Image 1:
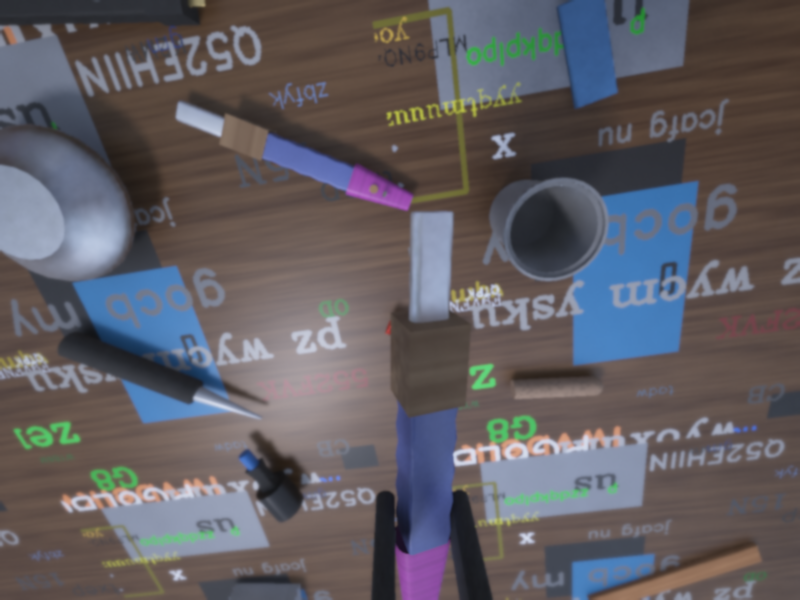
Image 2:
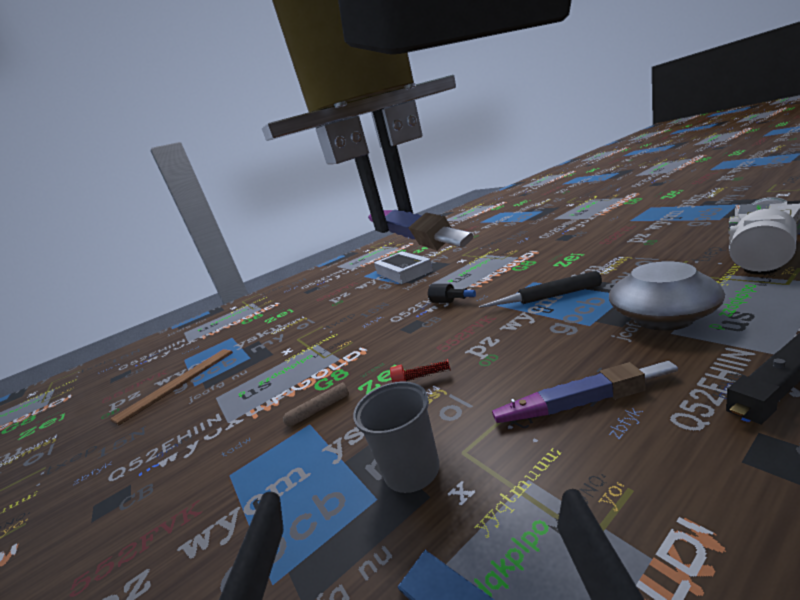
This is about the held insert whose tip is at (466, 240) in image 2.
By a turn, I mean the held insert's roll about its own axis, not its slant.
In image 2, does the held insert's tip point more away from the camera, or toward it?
Toward
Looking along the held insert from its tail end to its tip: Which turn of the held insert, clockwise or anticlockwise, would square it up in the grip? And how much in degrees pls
Anticlockwise, 18.9°
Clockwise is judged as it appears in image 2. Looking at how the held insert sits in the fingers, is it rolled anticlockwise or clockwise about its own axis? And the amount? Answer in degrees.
Anticlockwise, 18.9°
